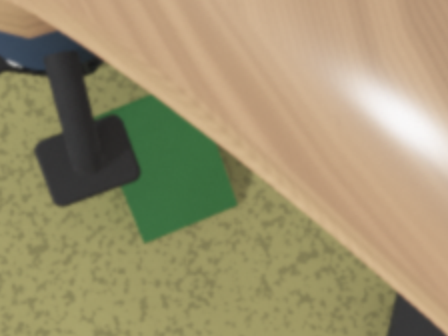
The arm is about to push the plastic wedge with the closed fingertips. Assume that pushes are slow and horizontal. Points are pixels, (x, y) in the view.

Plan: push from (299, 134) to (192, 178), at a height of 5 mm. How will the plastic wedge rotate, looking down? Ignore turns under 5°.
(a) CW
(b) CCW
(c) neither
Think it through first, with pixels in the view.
In the view, it goes mostly left.
The center of mass is at (161, 148).
The push's line passes below the center of mass.
Pushing left, below the center of mass, turns it clockwise.
Answer: a
